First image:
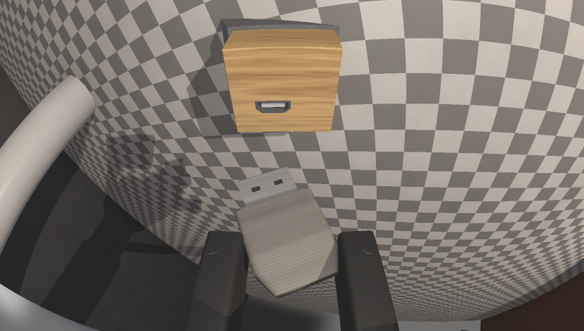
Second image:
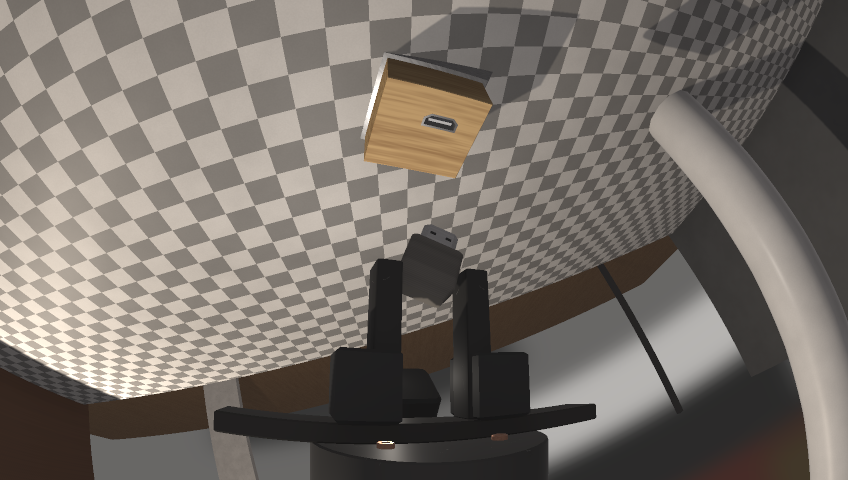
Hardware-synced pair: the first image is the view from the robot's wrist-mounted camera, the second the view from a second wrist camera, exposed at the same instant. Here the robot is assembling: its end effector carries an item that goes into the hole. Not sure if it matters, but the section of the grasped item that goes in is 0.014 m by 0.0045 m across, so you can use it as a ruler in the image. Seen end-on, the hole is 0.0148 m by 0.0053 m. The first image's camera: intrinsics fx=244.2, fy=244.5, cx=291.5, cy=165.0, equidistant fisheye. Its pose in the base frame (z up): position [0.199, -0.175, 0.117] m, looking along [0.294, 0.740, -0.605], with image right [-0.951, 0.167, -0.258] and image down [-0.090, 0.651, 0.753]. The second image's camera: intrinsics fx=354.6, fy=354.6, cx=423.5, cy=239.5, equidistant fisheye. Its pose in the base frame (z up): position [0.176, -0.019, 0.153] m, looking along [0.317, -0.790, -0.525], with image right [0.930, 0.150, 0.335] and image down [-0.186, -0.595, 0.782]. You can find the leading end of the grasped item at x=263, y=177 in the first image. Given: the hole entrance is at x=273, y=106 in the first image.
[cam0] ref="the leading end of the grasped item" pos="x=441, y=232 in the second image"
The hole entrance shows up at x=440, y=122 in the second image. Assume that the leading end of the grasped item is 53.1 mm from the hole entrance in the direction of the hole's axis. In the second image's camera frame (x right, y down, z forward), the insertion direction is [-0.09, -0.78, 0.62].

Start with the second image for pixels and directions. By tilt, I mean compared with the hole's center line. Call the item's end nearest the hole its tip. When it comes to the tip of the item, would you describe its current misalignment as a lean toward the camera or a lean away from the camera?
Away

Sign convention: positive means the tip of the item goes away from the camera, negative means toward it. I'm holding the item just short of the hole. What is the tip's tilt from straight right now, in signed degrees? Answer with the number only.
11

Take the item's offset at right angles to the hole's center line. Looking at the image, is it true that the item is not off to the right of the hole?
Yes

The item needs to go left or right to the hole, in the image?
Right

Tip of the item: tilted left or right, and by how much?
Right by 18°

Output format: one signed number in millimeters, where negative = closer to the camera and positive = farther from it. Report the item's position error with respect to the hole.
14.1

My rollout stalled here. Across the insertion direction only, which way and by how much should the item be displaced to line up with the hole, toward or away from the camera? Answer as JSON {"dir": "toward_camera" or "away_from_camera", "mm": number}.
{"dir": "toward_camera", "mm": 14.1}
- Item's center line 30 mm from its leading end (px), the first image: x=304, y=280
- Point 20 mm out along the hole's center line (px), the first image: x=270, y=136
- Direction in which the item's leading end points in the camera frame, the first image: [-0.36, -0.74, 0.57]
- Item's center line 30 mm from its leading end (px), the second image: x=421, y=292
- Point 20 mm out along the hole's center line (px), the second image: x=446, y=147
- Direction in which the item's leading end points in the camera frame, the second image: [0.25, -0.67, 0.70]
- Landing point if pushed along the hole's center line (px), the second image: x=427, y=149
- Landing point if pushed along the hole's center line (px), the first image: x=273, y=77
